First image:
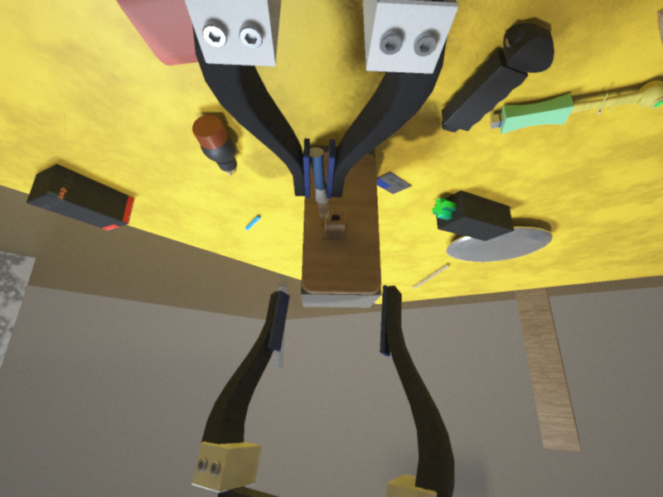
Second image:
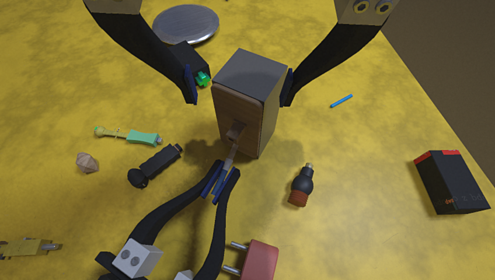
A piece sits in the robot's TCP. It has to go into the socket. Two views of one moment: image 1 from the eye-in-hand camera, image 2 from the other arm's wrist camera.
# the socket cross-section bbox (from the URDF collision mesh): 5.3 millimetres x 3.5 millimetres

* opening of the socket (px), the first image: (335, 217)
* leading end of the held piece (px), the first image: (324, 215)
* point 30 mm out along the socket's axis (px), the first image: (339, 189)
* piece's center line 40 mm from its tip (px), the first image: (316, 160)
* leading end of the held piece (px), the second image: (236, 144)
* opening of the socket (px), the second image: (231, 139)
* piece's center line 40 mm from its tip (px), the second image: (216, 189)
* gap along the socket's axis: 2.0 mm
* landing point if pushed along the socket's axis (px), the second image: (237, 142)
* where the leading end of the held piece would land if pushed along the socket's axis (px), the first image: (324, 217)
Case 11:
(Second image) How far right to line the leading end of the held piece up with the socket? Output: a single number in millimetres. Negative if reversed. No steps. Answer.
-5.8
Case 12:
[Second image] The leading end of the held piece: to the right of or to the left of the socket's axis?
right
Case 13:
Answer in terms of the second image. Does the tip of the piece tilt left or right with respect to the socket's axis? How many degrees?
left, 10°
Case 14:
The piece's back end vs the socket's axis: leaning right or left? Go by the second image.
right
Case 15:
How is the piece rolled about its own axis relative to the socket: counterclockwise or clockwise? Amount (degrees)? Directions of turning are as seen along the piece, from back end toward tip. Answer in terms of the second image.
Can't tell exactly from this view: probably between 30° clockwise and 0°. I'd look again from closer, or from another side.
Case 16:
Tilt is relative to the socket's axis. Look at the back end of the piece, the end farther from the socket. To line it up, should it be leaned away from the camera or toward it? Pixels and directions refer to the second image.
Toward it
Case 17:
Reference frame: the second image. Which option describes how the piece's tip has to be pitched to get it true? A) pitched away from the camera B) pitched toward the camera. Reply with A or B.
A
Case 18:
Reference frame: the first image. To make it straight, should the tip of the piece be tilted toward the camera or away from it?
The tip should be tilted 10° away from the camera.
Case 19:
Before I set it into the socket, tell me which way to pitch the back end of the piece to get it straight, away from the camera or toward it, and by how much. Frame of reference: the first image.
Toward the camera by 10°
